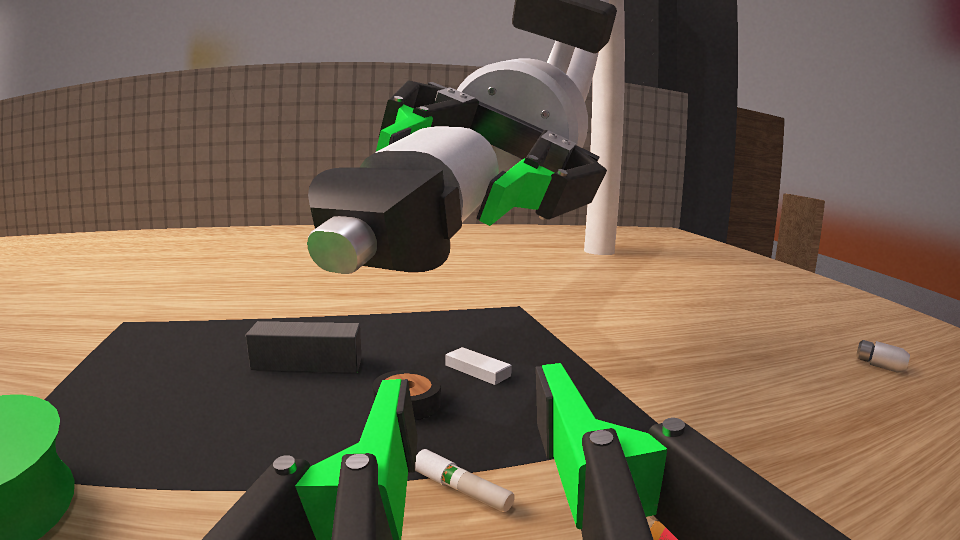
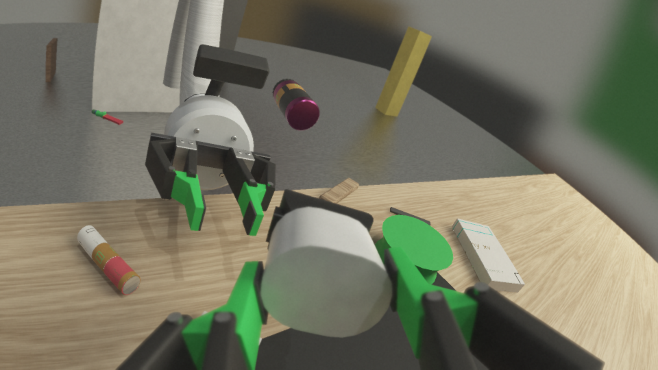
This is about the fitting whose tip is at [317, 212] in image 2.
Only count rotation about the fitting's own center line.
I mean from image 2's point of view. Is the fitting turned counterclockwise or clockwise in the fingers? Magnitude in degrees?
clockwise, 23 degrees
